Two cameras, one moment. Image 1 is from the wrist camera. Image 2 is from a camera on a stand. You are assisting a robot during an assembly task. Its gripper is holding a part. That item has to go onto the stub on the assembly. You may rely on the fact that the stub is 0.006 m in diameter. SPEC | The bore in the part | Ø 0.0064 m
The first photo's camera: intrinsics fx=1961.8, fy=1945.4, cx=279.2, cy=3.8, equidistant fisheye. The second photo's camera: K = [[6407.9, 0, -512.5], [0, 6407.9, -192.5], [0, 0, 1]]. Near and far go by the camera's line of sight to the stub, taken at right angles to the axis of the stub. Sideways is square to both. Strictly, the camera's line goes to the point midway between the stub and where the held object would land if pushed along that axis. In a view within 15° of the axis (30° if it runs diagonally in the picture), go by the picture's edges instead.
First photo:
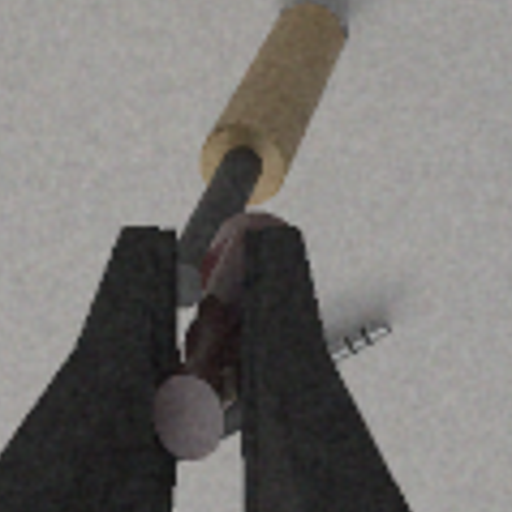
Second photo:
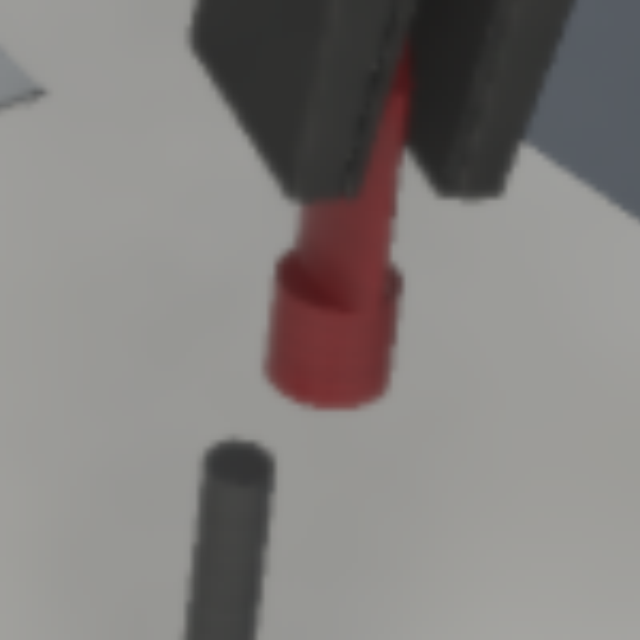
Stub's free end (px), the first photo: (180,286)
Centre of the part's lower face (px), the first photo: (257,252)
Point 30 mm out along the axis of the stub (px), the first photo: (126,391)
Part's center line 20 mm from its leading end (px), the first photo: (232,312)
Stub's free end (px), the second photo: (239,462)
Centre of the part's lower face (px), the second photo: (326,376)
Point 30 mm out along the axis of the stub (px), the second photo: (273,163)
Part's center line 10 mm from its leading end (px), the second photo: (338,275)
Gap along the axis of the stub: 2.6 mm
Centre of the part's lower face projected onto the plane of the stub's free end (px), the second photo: (323,401)
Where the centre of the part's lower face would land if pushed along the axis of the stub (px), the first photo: (260,244)

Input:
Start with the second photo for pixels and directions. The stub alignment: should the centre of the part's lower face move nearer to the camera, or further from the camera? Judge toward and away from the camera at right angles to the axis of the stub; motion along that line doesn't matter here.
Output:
Nearer

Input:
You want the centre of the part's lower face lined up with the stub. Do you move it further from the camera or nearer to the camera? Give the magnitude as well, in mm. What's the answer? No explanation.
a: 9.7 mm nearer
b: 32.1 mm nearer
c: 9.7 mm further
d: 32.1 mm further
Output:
a

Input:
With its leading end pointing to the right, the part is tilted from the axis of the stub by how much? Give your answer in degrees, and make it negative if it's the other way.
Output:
0

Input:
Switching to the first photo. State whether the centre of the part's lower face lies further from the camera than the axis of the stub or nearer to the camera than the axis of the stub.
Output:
Nearer

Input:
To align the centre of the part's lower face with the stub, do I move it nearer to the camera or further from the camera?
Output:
Further
